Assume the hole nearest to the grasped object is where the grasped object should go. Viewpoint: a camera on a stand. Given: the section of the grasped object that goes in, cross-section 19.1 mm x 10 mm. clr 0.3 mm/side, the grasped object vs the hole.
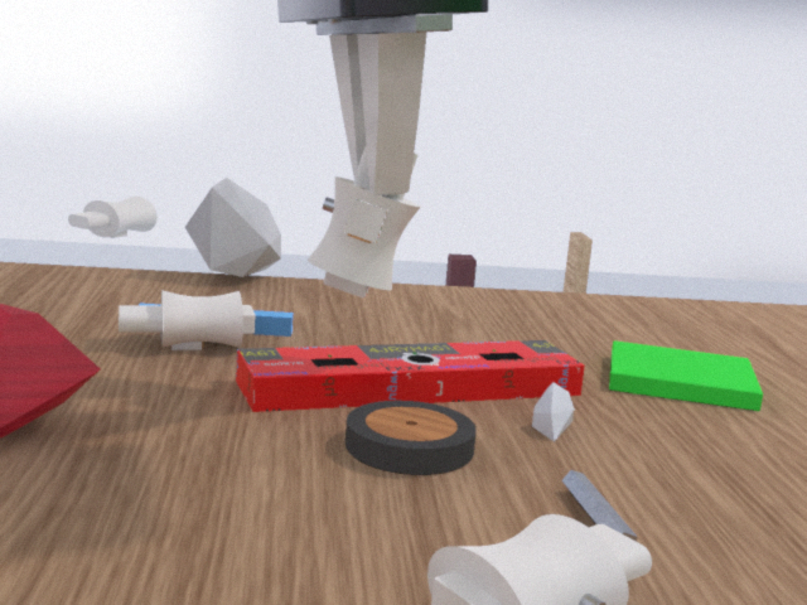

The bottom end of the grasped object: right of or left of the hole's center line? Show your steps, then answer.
Tip at (344, 289), hole at (334, 362)
Gap along the axis ≈ 33.6 mm
Pushed straight in, it lands at (340, 363)
Its miss has a component of 5.4 px right
Scale that way ≈ 2.28 px/mm
Offset = 5.4 / 2.28 = 2.4 mm
Answer: Right
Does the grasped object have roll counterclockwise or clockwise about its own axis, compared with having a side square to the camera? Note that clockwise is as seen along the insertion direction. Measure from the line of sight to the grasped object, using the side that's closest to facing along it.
Clockwise
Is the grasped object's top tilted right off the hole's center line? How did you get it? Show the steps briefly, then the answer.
Tip at (344, 289)
30 mm back along its center line: (367, 223)
If it were straight, that would be at (349, 220)
The difference has a component of 18.1 px right
At about 2.37 px/mm, that's 18.1 / 2.37 = 7.6 mm
Its top leans asin(7.6 / 30) = 15° that way, so its tip points left
Answer: Yes
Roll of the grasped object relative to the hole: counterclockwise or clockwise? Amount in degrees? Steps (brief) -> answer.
Across its tip, its midline runs from (324, 282) to (364, 296)
Matched to the hole, that would run from (325, 284) to (363, 294)
So it's rolled about 25° clockwise
Answer: 25° clockwise
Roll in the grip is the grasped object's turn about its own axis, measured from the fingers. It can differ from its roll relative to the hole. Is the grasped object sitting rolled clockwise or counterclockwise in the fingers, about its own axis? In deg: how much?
25° clockwise
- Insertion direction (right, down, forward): [-0.08, 0.97, 0.25]
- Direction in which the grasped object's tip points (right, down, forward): [-0.33, 0.93, 0.19]
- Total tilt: 15°
